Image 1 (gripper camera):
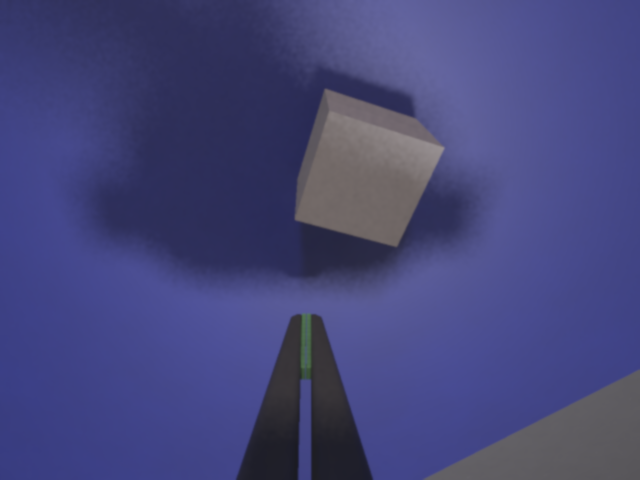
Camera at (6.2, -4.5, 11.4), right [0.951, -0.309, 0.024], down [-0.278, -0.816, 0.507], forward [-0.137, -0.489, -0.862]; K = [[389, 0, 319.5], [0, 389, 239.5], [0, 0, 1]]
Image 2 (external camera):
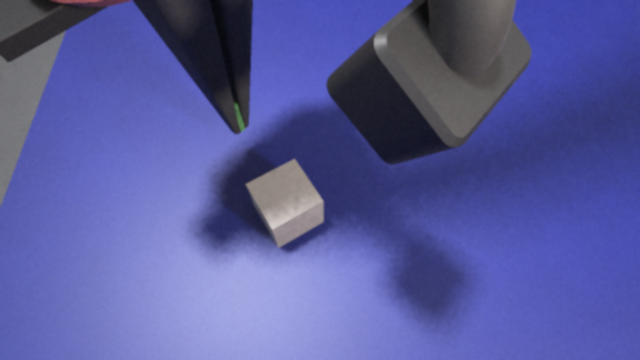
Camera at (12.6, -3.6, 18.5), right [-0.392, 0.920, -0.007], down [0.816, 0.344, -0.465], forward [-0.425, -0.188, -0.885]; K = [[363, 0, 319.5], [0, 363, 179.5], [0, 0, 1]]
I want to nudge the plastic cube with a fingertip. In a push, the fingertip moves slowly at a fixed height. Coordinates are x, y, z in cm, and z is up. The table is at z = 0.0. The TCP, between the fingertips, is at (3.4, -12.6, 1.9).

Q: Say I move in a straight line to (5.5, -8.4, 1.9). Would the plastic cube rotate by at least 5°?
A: Yes

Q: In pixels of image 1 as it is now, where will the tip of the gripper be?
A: (329, 183)

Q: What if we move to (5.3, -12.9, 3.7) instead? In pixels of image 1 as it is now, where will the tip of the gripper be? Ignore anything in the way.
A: (373, 354)

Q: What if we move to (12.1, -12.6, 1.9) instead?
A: (590, 243)

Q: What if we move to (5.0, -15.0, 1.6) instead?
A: (372, 351)

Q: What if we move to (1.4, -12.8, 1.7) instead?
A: (253, 335)
